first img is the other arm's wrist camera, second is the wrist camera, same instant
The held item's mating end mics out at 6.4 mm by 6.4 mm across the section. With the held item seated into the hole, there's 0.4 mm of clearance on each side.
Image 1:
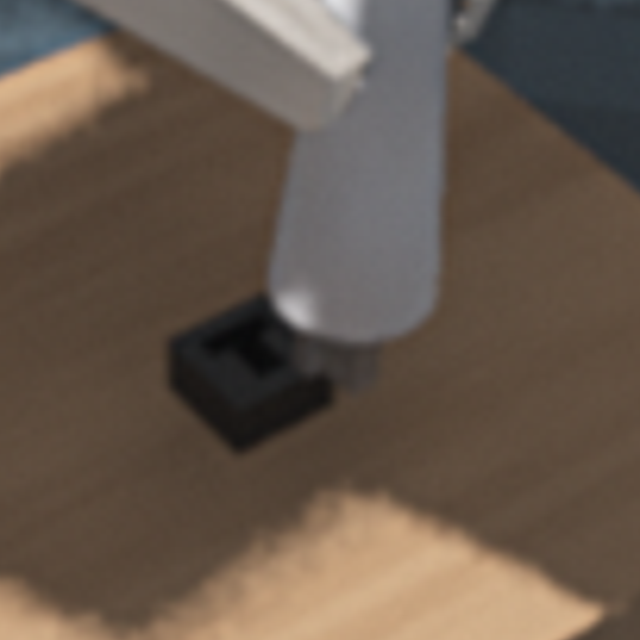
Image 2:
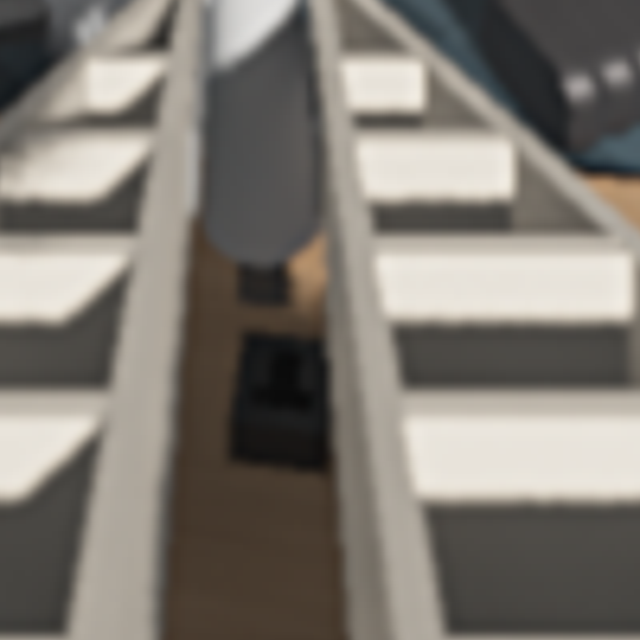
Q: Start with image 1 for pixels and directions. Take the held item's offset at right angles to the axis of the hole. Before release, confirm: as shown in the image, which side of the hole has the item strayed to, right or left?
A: Right
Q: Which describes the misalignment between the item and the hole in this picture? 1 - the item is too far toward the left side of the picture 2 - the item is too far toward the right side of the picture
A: 2
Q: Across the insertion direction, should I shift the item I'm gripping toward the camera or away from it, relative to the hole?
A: I should shift it away from the camera.
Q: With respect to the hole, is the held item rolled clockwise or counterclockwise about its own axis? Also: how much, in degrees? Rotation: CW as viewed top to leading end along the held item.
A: Hard to tell from this view: somewhere between 7° clockwise and 21° counterclockwise. I'd look again from closer, or from another side.
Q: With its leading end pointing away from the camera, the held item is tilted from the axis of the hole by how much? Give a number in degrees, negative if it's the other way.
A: -1
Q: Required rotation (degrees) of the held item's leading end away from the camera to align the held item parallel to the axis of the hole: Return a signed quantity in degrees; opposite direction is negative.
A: 1
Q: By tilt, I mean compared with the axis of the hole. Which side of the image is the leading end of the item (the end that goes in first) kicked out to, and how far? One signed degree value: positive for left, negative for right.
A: 2°
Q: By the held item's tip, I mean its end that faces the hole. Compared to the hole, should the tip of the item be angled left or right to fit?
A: Right.
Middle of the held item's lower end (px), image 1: (342, 372)
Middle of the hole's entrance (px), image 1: (251, 348)
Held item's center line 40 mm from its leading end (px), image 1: (383, 21)
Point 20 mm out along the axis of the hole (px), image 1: (257, 189)
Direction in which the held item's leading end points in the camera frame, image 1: [-0.04, 0.67, 0.75]
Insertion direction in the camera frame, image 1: [0.00, 0.65, 0.76]
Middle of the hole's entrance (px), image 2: (284, 378)
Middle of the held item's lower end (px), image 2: (267, 284)
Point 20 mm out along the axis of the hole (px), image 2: (285, 243)
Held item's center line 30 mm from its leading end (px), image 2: (258, 81)
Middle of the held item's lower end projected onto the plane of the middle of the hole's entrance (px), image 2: (267, 302)
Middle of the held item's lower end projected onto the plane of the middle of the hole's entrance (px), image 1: (340, 394)
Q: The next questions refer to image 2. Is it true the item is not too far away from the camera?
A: No
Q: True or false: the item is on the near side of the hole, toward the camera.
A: False
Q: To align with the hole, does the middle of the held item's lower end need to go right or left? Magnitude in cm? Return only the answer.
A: Right, 0.21 cm
